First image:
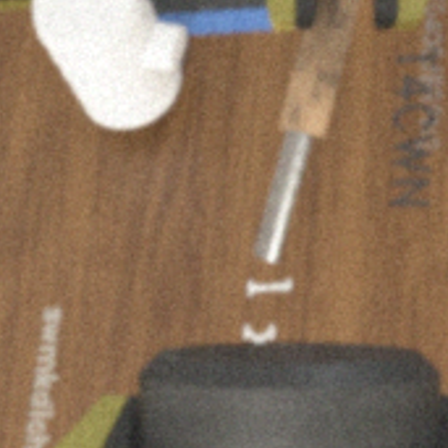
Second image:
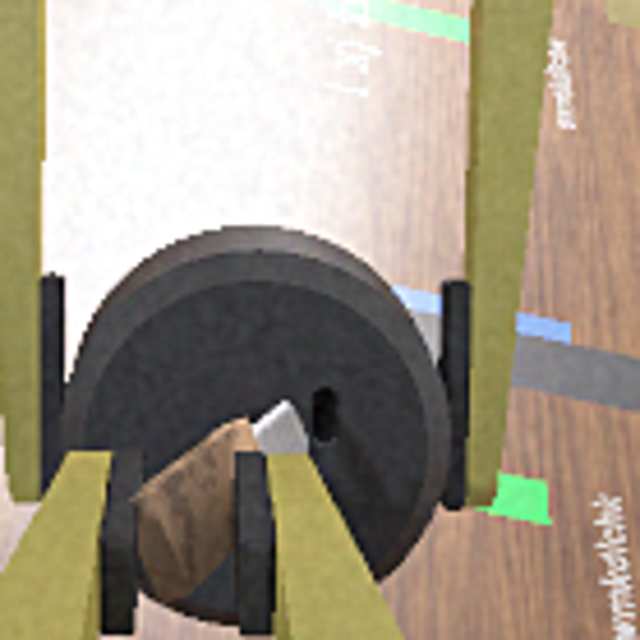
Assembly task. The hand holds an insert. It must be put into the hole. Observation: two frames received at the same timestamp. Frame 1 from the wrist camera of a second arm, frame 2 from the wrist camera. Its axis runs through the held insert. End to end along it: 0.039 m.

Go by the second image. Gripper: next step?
Swing the insert's rear end 16 degrees right and 3 degrees down in the image, pivoting on its tip. Twist it 26 degrees clockwise, as seen from its rear end. Move the insert 0.0033 m right and 0.0018 m down in the image. Then push it straight in.
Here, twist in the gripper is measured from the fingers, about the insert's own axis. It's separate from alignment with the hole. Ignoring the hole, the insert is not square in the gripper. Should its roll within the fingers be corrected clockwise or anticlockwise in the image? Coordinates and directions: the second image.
Clockwise
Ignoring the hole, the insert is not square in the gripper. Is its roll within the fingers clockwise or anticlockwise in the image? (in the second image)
Anticlockwise
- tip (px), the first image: [265, 258]
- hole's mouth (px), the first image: [236, 354]
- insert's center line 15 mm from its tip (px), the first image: [303, 121]
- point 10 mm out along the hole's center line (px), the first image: [236, 263]
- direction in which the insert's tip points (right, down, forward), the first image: [-0.27, 0.95, 0.18]
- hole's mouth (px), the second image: [324, 416]
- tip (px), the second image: [293, 428]
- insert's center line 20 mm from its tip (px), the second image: [231, 482]
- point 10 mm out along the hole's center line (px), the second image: [332, 447]
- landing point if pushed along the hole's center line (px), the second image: [287, 396]
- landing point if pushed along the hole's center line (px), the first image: [266, 355]
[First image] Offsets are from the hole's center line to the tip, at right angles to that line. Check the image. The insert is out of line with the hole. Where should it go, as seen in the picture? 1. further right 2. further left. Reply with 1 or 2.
2
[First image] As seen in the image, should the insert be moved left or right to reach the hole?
Left
